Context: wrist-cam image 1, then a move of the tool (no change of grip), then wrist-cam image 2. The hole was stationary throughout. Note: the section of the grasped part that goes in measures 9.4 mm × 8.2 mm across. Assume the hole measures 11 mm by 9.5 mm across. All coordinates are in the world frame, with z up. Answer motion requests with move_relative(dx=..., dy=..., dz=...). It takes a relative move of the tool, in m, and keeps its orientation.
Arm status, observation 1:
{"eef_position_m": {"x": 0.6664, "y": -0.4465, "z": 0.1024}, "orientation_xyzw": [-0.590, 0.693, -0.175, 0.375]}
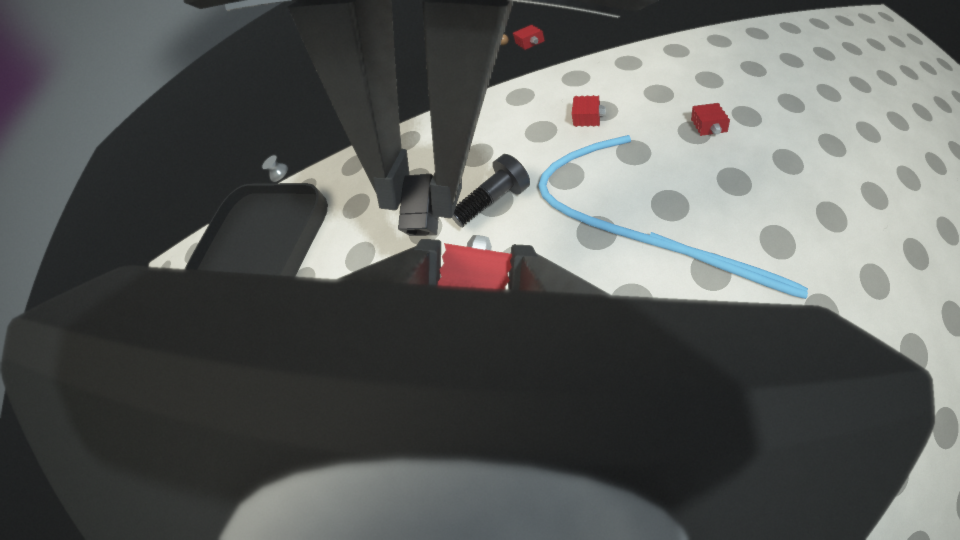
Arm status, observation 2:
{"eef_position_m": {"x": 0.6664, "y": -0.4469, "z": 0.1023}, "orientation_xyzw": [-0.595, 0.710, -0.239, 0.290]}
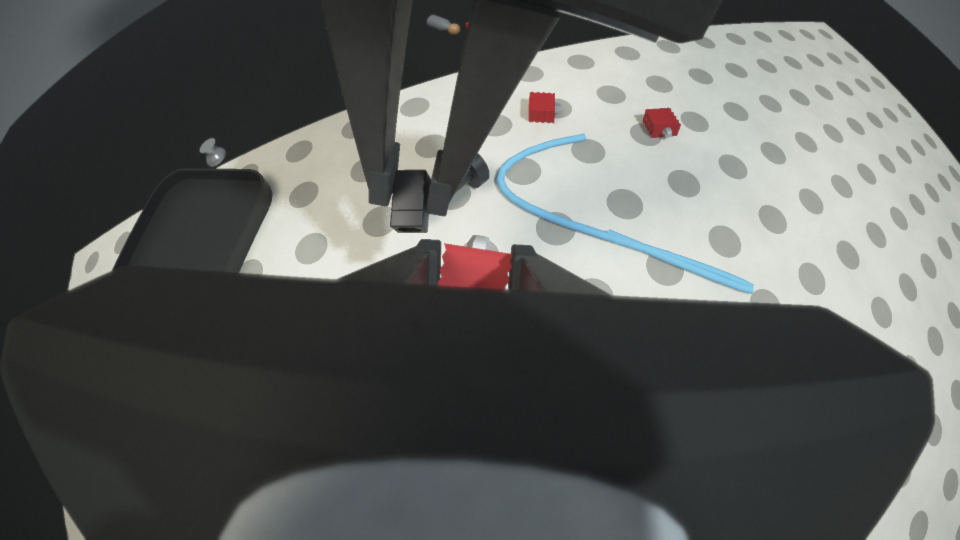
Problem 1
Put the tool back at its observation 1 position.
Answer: move_relative(dx=0.0000, dy=0.0004, dz=0.0001)
